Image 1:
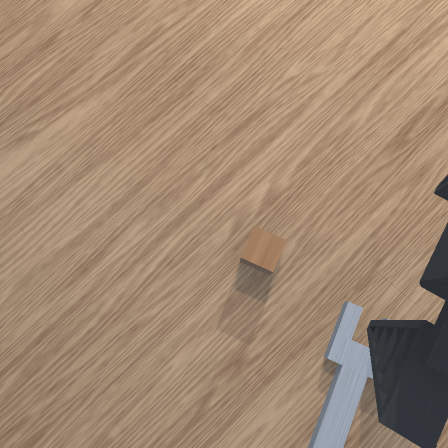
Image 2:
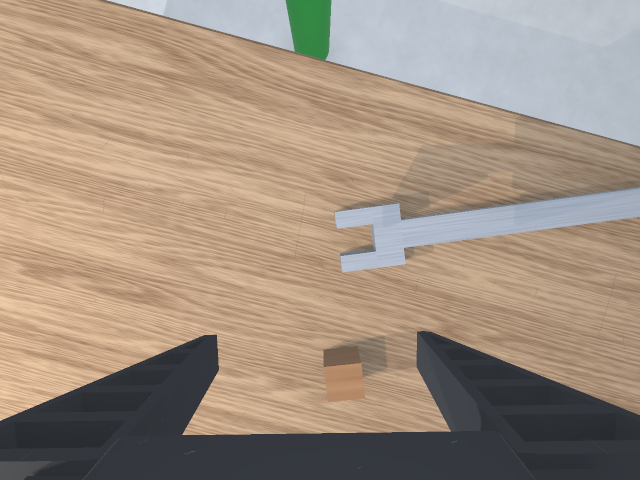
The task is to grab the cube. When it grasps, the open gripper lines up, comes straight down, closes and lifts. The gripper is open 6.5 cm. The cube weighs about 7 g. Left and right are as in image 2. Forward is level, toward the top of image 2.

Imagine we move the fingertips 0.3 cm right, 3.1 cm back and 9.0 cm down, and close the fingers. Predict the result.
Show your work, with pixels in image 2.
Open fingertips: (271, 332) and (376, 330)
Their height above the table: 1.4 cm
Way in: clear.
Between the pads: nothing. They close 1.0 cm to the side of it.
Answer: The fingers miss it, and close on air.

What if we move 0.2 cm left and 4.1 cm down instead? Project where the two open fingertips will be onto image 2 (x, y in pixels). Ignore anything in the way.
(241, 310) and (384, 307)

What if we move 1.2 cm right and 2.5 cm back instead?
(256, 424) and (449, 421)

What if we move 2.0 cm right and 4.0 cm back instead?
(279, 462) and (470, 460)

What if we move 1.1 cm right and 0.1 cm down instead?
(252, 351) and (450, 348)
